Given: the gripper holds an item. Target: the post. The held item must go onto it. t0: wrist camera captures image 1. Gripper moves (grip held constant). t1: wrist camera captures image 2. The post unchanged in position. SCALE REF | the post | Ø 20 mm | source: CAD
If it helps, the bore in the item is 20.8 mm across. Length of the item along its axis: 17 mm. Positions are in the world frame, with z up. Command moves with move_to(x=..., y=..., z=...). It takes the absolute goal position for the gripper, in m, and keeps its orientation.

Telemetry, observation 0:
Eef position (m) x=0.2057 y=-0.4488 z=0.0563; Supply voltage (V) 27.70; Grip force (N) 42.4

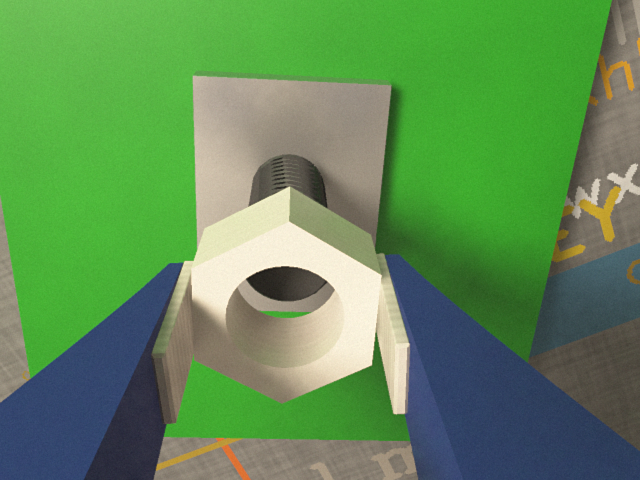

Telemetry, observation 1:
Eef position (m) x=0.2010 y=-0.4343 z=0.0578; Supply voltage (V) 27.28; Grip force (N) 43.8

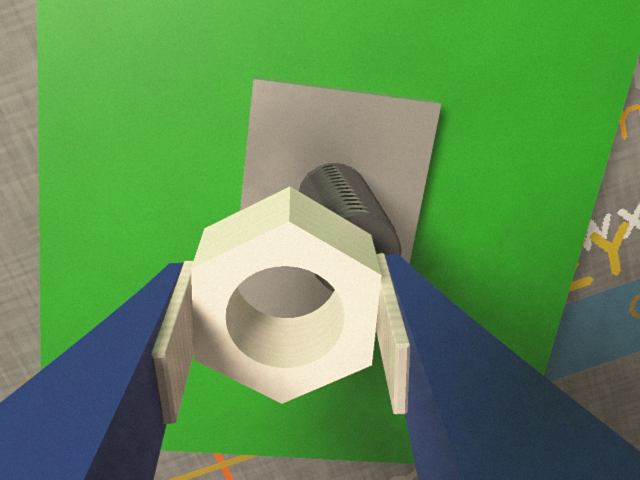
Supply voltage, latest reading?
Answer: 27.28 V
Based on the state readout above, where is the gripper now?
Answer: x=0.2010 y=-0.4343 z=0.0578
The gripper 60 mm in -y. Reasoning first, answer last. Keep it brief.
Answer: Now at x=0.2010 y=-0.4343 z=0.0578
Move by x=0.0000 y=-0.0600 z=0.0000
x: 0.2010 + 0.0000 = 0.2010
y: -0.4343 - 0.0600 = -0.4943
z: 0.0578 + 0.0000 = 0.0578
=> move_to(x=0.2010, y=-0.4943, z=0.0578)
